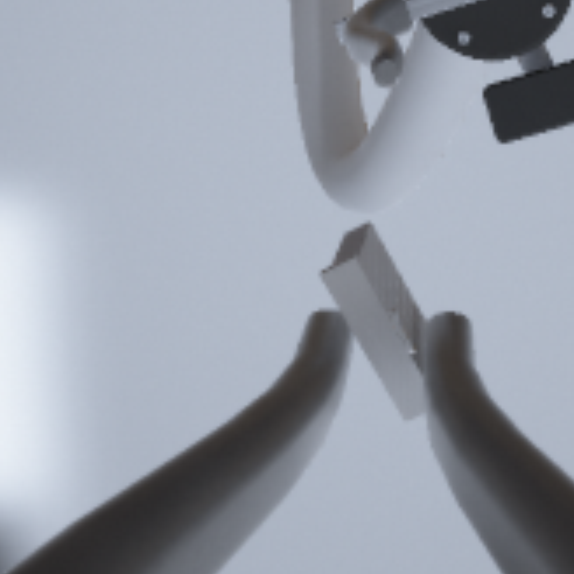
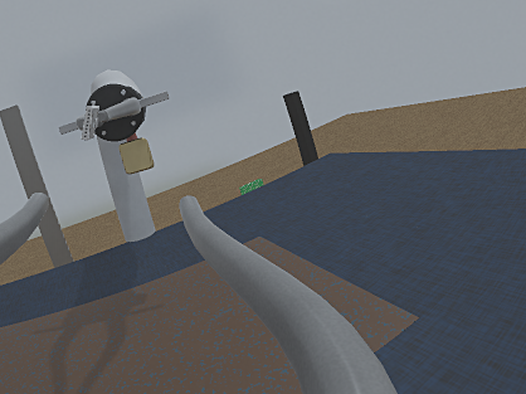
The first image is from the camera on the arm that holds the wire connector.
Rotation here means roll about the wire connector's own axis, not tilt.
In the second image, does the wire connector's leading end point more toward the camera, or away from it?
Toward
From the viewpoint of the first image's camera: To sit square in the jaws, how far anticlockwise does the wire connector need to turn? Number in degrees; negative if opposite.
-29
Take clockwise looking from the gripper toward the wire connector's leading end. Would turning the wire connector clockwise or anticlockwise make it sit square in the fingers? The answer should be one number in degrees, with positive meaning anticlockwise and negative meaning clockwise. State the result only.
-29
